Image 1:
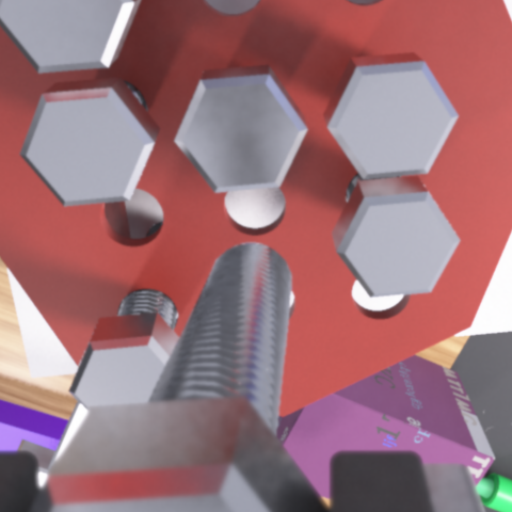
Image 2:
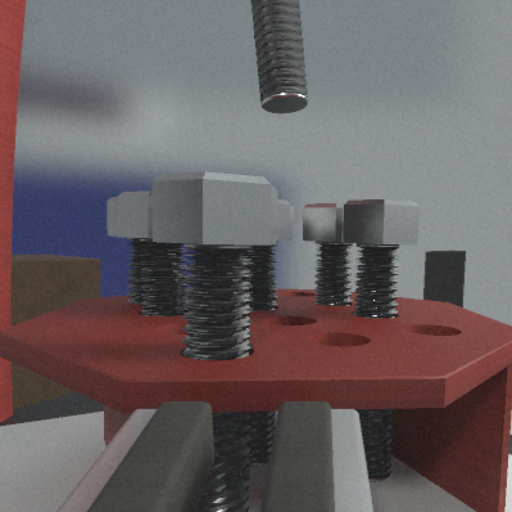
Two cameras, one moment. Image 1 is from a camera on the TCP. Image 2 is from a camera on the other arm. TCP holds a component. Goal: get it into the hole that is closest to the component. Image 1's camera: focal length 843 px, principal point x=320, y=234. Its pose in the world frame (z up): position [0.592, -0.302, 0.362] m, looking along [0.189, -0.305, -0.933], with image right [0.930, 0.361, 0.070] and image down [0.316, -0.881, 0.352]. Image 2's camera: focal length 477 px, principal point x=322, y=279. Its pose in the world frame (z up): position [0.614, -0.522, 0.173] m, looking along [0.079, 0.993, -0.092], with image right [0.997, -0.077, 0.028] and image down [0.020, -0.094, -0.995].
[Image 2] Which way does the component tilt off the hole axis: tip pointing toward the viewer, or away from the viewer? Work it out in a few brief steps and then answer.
If it were straight, the component would be seen about 104° from end-on
It's seen about 110° from end-on
Its rear end leans 110 - 104 = 6° away from the viewer, so its tip points toward the viewer
Answer: toward
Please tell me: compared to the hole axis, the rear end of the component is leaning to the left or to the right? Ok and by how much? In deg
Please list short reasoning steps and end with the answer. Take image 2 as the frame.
Tip at x=285, y=105
30 mm back along its center line: x=276, y=12
If it were straight, that would be at x=286, y=7
The difference has a component of 10.8 px to the left
At about 3.16 px/mm, that's 10.8 / 3.16 = 3.4 mm
Its rear end leans asin(3.4 / 30) = 7° that way, so its tip points to the right
Answer: left, 7 degrees
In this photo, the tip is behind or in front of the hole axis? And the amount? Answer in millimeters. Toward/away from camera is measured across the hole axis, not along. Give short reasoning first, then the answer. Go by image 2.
Image 2: tip at x=285, y=105, hole at x=290, y=320
Image 1: tip at x=251, y=281, hole at x=255, y=206
Let g be the gap along the axis, d the offset away from image 2's camera, and s the offset to the right in image 2
s ≈ -3.3 mm
In image 2 it looks 68.5 mm out along the axis: 0.98 g + 0.18 d = 68.5
In image 1 it looks 14.2 mm out along the axis: 0.32 g - 0.89 d + 0.32 s = 14.2
Solving: g = 68.5 mm, d = 7.5 mm
Answer: behind, 7.5 mm
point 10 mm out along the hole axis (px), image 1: x=255, y=219
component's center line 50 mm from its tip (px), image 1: x=221, y=385
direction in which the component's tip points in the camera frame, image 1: [0.00, -0.22, 0.97]
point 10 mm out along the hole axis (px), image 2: x=291, y=289
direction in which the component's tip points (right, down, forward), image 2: [0.09, 1.00, 0.00]
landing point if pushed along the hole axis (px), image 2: x=280, y=316
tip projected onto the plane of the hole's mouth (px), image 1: x=253, y=177
